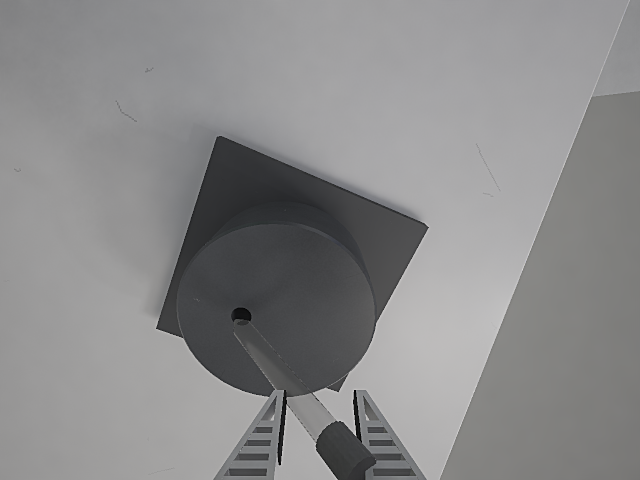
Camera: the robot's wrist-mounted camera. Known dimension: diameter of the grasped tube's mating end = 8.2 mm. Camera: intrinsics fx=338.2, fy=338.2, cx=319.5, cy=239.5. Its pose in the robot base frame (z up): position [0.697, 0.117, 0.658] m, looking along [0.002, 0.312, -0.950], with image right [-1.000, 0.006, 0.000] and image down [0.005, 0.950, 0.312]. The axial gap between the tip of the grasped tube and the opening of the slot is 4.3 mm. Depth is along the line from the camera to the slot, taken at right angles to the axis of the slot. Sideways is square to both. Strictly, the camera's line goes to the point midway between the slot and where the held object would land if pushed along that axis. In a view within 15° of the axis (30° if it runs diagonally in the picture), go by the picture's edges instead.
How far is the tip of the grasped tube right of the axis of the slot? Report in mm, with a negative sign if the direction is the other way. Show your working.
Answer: Tip at x=236, y=321, slot at x=241, y=316
Gap along the axis ≈ 4.3 mm
Pushed straight in, it lands at x=238, y=316
Its miss has a component of 2.6 px left
Scale that way ≈ 2.21 px/mm
Offset = 2.6 / 2.21 = 1.2 mm
Answer: -1.2
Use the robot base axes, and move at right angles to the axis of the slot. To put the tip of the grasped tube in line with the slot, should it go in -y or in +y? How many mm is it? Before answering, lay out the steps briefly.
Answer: Move right ≈ 1.2 mm, along [-0.91, 0.42, 0.00]
Move away from the camera ≈ -0.3 mm, along [0.42, 0.91, 0.00]
y: 1.2 × 0.42 + -0.3 × 0.91 = 0.2 mm
Answer: +y, 0.2 mm
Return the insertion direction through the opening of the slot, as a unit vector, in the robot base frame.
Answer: [0.00, 0.00, -1.00]
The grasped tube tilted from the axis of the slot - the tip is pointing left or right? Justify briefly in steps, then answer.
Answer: Tip at x=236, y=321
50 mm back along its center line: x=292, y=389
If it were straight, that would be at x=197, y=410
The difference has a component of 80.8 px right
At about 3.16 px/mm, that's 80.8 / 3.16 = 25.6 mm
Its tail end leans asin(25.6 / 50) = 31° that way, so its tip points left
Answer: Left
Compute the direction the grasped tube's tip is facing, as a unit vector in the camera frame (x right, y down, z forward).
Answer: [-0.56, -0.26, 0.79]
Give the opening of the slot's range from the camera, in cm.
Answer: 16.2 cm
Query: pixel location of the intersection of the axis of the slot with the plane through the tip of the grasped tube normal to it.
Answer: x=239, y=321
